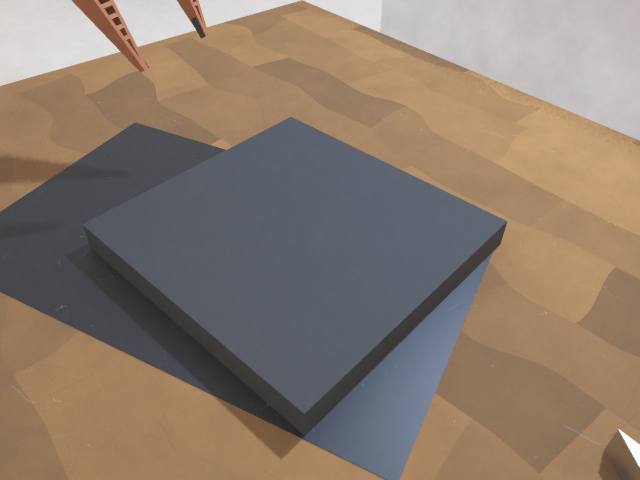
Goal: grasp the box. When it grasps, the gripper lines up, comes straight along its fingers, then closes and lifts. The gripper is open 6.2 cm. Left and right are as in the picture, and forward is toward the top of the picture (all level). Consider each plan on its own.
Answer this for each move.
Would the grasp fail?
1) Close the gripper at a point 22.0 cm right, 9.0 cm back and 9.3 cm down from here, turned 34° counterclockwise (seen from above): Yes
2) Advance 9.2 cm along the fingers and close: Yes
